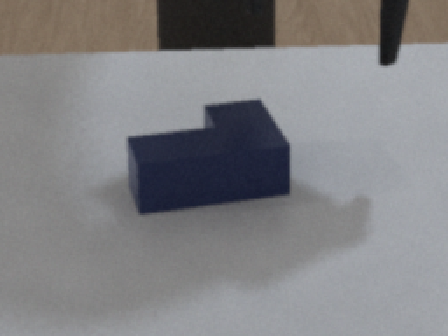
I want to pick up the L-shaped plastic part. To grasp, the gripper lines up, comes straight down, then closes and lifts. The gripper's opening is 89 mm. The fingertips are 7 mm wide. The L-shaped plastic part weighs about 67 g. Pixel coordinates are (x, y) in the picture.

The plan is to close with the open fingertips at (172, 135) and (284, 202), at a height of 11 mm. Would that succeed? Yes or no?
Yes
